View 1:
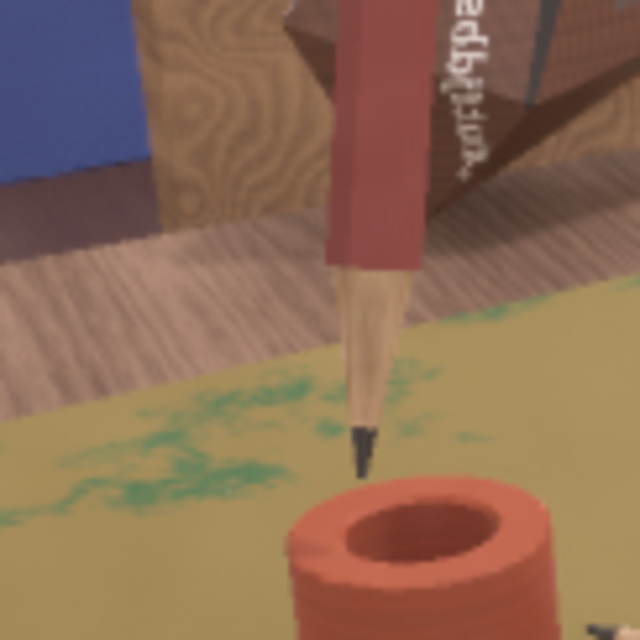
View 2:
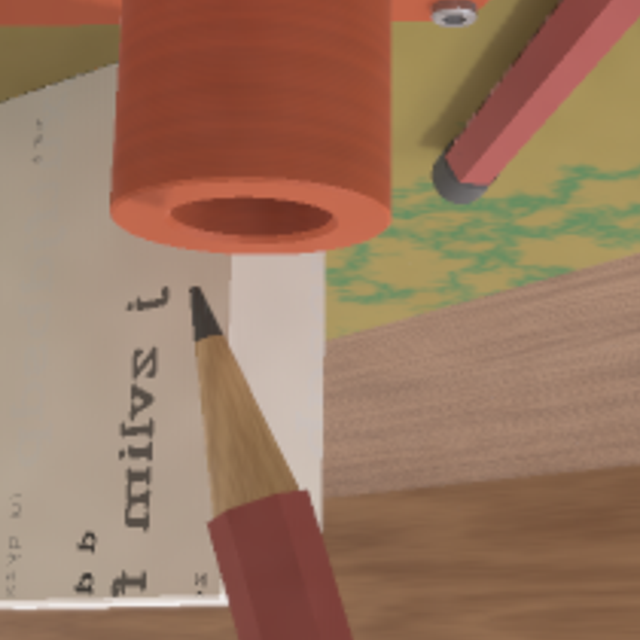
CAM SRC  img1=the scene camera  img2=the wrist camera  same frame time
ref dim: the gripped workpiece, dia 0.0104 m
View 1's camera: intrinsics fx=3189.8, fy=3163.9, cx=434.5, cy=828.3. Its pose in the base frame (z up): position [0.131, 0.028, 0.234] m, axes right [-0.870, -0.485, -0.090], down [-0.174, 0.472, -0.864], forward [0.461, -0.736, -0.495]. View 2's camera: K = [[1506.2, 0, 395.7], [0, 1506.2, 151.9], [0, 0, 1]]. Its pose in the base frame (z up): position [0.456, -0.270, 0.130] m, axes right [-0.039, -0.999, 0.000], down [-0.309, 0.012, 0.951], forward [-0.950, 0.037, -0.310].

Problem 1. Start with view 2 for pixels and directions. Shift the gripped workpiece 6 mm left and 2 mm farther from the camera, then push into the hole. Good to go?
Not yet. That move goes the wrong way. Tilt the gripped workpiece's tail end 18° left and 3° farther from the camera, pivoting on its leading end. Move the gripped workpiece 6 mm right and 2 mm farther from the camera. Then slide it straight in.
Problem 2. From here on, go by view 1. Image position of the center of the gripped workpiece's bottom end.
(361, 478)
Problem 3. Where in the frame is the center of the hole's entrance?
(418, 528)
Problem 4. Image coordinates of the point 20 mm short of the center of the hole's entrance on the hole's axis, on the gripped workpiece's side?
(400, 361)
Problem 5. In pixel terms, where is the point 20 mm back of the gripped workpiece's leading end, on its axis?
(371, 295)
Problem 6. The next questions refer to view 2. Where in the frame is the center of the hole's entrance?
(251, 221)
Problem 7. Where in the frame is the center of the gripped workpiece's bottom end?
(194, 287)
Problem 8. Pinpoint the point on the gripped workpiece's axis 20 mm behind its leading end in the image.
(248, 475)
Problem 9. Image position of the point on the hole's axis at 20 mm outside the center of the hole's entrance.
(245, 410)
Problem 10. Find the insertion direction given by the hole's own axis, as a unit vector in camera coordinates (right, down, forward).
[0.00, -0.95, 0.31]
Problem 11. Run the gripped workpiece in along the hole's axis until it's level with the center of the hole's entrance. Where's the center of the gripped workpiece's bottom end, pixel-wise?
(197, 213)
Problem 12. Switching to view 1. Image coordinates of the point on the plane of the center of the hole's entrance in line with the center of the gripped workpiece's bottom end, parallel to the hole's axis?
(368, 543)
